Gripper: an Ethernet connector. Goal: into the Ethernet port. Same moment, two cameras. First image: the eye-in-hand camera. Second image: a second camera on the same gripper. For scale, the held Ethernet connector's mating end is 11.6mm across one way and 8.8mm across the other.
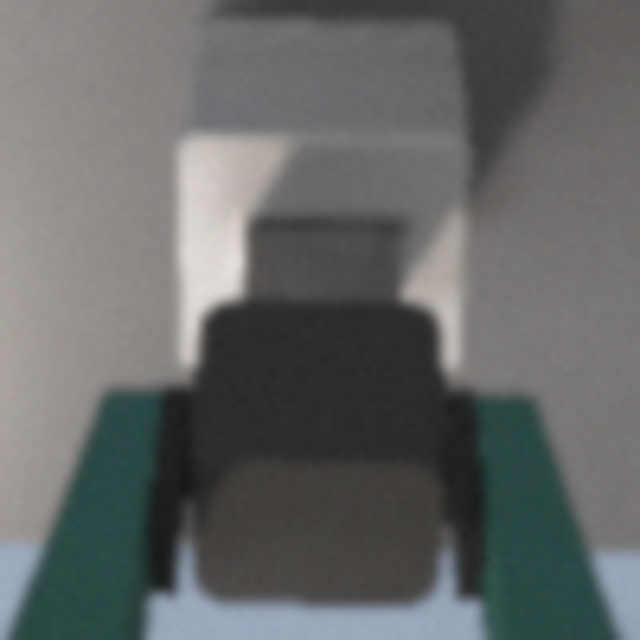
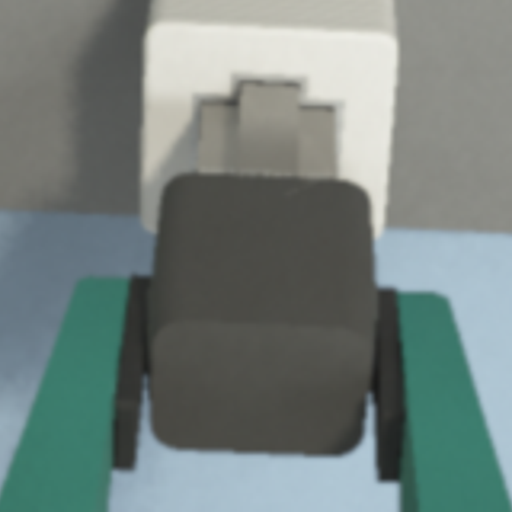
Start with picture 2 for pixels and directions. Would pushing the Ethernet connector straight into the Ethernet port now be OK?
Yes. It's lined up and straight, so guide it straight in.
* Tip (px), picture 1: (321, 262)
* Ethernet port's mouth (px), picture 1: (322, 261)
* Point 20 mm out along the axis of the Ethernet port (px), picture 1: (320, 408)
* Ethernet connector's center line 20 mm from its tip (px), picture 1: (319, 410)
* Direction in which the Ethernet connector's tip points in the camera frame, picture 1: [0.01, -0.45, 0.89]
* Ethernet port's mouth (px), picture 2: (266, 137)
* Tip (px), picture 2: (267, 138)
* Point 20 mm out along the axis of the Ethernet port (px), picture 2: (262, 272)
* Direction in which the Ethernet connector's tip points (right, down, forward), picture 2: [0.00, -0.35, 0.94]
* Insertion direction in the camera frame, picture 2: [0.00, -0.35, 0.94]
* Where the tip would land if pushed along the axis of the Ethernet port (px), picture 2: (267, 137)
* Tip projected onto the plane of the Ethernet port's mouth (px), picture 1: (321, 261)
